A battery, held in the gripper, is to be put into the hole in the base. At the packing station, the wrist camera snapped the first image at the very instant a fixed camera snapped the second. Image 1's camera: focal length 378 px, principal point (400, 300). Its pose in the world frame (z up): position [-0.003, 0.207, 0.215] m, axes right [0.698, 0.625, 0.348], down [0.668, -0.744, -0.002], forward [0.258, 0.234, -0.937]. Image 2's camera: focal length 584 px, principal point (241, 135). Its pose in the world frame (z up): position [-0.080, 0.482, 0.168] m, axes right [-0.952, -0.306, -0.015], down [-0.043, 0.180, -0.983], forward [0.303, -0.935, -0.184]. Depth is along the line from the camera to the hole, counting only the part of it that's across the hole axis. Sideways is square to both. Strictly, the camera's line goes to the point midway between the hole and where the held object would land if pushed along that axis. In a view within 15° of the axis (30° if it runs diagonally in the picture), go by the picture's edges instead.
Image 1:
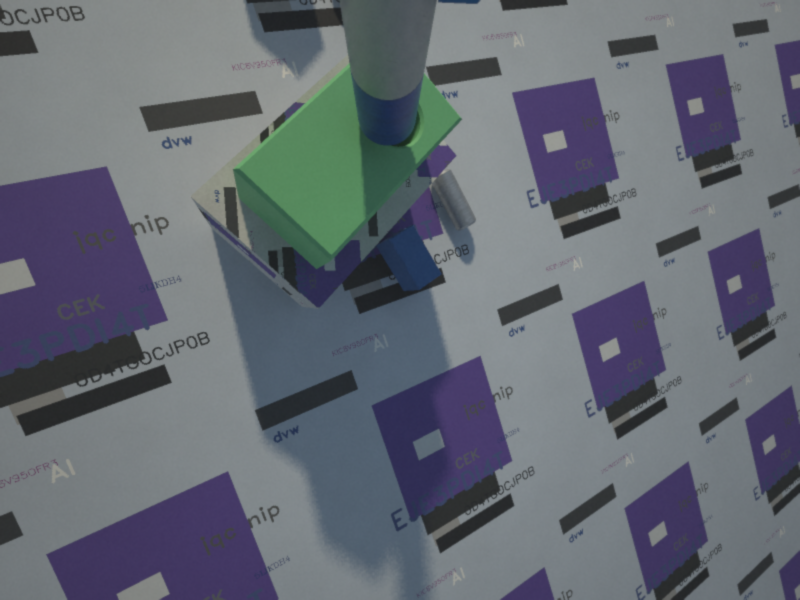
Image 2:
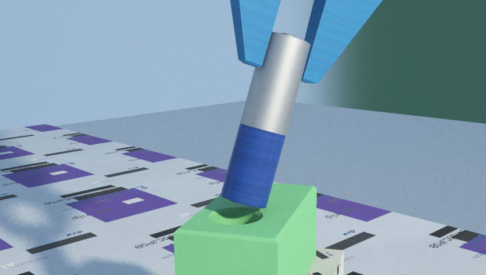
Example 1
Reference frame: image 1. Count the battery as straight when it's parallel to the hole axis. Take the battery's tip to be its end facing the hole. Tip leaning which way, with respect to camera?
Away from the camera.
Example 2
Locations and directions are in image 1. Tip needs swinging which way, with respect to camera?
Toward the camera.
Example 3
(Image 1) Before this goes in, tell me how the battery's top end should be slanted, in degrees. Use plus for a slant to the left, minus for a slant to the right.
-14°
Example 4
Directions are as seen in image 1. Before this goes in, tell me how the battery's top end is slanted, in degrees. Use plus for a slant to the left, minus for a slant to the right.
+14°
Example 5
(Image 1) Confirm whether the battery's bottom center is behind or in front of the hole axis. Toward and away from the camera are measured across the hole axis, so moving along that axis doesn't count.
In front
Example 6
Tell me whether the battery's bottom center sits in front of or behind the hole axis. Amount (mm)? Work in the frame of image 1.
In front, 5 mm
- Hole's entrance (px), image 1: (395, 117)
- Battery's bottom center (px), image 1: (386, 117)
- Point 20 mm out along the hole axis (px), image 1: (419, 84)
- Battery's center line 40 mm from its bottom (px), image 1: (387, 29)
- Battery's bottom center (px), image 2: (243, 201)
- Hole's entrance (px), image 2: (235, 215)
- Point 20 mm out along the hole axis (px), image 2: (234, 164)
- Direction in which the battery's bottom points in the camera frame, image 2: [-0.26, 0.96, 0.03]
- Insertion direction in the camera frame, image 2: [0.01, 0.98, 0.18]
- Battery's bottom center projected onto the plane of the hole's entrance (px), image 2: (243, 212)
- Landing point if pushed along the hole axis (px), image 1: (382, 122)
